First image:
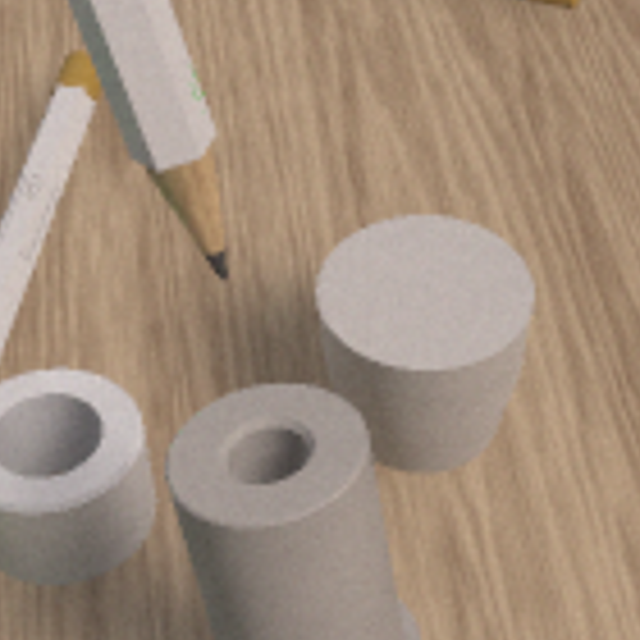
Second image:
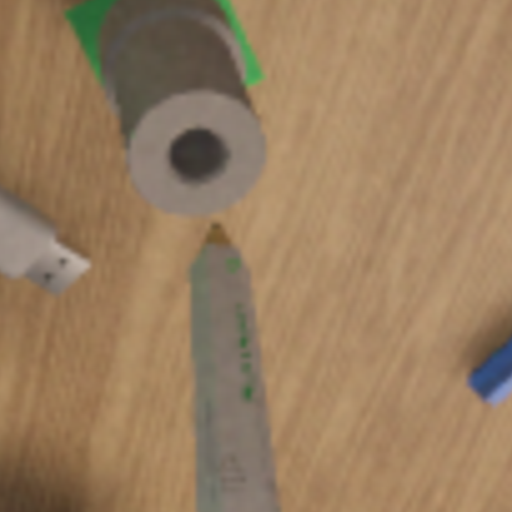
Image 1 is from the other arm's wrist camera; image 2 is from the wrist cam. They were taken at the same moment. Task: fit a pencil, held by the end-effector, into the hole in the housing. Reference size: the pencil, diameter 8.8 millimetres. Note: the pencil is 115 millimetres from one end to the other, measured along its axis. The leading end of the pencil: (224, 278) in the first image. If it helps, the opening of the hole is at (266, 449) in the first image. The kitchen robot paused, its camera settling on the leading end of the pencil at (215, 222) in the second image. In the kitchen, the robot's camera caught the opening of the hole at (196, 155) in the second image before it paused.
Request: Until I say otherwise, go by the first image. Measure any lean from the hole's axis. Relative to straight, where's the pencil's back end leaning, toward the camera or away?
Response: It's leaning away from the camera.

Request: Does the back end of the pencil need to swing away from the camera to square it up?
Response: No

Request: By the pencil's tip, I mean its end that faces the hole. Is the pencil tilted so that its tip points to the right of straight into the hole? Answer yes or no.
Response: yes

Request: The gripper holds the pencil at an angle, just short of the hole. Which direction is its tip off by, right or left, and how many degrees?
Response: Right, 6 degrees

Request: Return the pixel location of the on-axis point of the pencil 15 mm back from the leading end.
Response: (180, 162)

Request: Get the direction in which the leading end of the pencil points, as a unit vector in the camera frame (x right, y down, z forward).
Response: [0.16, 0.74, 0.65]

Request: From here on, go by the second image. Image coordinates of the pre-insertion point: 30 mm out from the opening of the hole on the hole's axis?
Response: (219, 234)

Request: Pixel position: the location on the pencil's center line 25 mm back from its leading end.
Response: (221, 294)

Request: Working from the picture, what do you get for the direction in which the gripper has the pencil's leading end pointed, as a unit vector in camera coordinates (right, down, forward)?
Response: [0.04, -0.42, 0.91]

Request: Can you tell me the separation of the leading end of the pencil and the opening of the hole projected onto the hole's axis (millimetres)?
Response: 26

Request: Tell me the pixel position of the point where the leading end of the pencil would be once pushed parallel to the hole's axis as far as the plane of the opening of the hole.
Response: (196, 155)

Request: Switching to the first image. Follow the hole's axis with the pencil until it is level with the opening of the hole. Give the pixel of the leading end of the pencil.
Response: (266, 449)
